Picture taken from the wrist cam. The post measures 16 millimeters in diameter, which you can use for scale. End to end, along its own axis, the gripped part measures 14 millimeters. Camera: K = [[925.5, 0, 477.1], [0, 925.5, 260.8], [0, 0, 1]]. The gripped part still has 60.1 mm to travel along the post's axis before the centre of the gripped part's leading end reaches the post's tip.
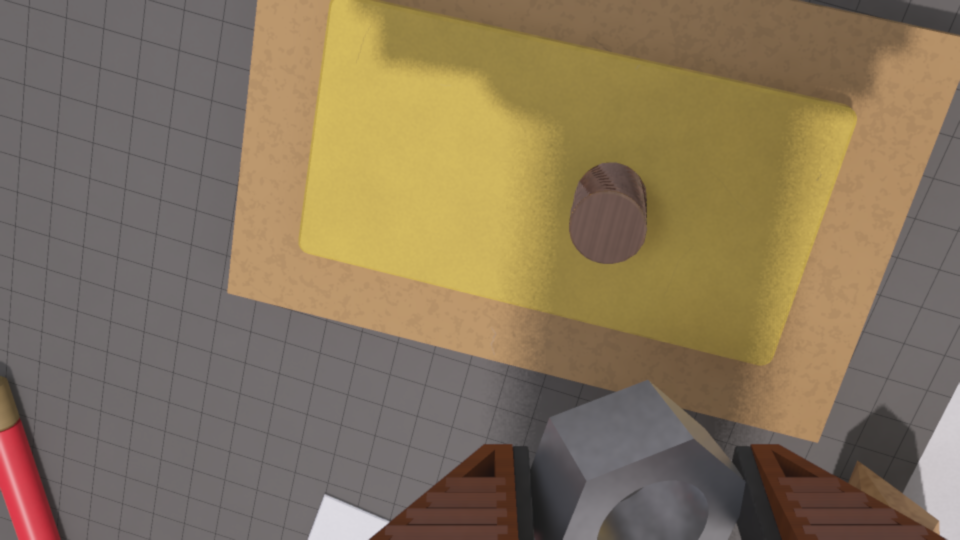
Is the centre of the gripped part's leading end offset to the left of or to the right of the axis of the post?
right

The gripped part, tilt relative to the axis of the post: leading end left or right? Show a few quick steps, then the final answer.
Leading end at (611, 463)
10 mm back along its center line: (641, 510)
If it were straight, that would be at (609, 503)
The difference has a component of 32.5 px right
At about 7.5 px/mm, that's 32.5 / 7.5 = 4.3 mm
Its back end leans asin(4.3 / 10) = 25° that way, so its leading end points left
Answer: left

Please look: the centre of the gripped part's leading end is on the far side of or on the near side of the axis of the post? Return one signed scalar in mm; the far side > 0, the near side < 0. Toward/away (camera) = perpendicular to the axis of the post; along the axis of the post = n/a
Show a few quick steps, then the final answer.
Leading end at (611, 463), post at (607, 228)
Gap along the axis ≈ 60.1 mm
Pushed straight on, it lands at (619, 304)
Its miss has a component of 74.8 px to the far side
Scale that way ≈ 4.63 px/mm
Offset = 74.8 / 4.63 = 16.2 mm
Answer: 16.2

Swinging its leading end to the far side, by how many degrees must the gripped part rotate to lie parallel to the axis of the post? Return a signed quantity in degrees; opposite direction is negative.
8
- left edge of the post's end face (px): (571, 226)
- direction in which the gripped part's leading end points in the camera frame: [-0.28, -0.45, 0.85]
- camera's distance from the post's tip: 18.7 cm
